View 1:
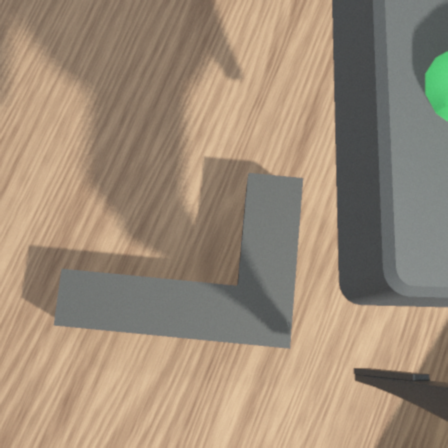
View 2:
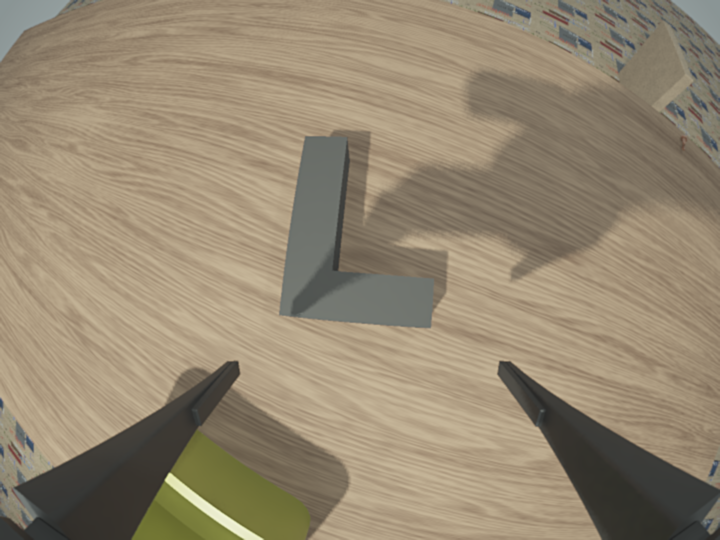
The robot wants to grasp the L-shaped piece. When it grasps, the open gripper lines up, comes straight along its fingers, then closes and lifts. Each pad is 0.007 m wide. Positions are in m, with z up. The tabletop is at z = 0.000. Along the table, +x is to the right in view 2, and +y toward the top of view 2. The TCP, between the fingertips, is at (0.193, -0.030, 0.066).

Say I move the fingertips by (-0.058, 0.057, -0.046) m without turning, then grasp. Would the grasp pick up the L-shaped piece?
Yes
